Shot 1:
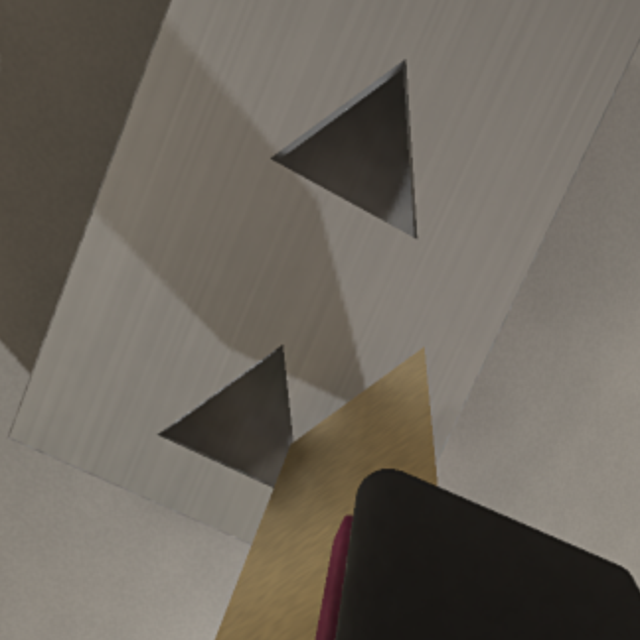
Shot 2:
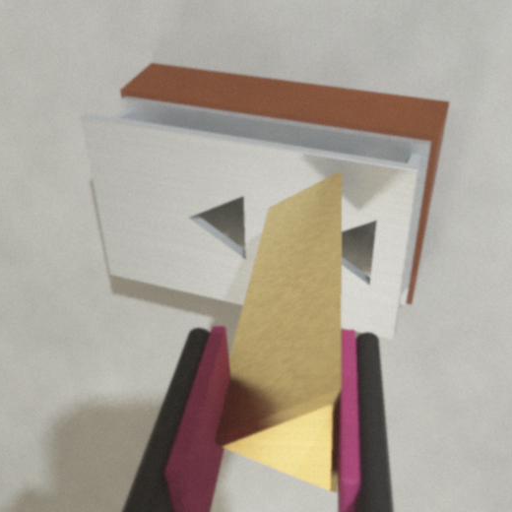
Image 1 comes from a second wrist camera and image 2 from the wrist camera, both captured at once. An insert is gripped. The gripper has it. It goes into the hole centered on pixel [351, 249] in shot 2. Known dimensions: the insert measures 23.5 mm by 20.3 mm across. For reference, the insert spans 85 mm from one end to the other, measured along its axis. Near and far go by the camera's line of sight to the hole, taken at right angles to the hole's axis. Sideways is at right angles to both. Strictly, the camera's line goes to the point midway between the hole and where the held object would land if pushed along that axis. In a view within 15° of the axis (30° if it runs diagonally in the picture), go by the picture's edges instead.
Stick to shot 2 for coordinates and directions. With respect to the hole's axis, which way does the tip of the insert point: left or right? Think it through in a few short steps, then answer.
Tip at [316, 206]
50 mm back along its center line: [307, 311]
If it were straight, that would be at [243, 305]
The difference has a component of 57.6 px right
At about 4.81 px/mm, that's 57.6 / 4.81 = 12.0 mm
Its tail end leans asin(12.0 / 50) = 14° that way, so its tip points left
Answer: left
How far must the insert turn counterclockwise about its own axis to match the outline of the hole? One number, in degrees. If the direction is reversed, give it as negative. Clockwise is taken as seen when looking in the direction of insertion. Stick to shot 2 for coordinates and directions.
-2
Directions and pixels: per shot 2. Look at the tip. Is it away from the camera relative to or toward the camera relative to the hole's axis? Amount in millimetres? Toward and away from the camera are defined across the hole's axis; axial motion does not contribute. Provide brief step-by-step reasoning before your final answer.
Tip at [316, 206], hole at [351, 249]
Gap along the axis ≈ 11.4 mm
Pushed straight in, it lands at [328, 191]
Its miss has a component of 37.1 px toward the camera
Scale that way ≈ 2.82 px/mm
Offset = 37.1 / 2.82 = 13.2 mm
Answer: 13.2 mm toward
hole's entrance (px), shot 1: [247, 427]
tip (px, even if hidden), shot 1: [384, 432]
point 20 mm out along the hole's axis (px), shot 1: [235, 433]
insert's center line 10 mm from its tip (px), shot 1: [382, 454]
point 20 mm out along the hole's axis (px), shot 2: [333, 283]
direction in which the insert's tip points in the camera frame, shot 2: [0.03, -0.52, 0.85]
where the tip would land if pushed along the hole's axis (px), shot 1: [378, 429]
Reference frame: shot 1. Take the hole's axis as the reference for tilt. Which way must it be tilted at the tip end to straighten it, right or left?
left
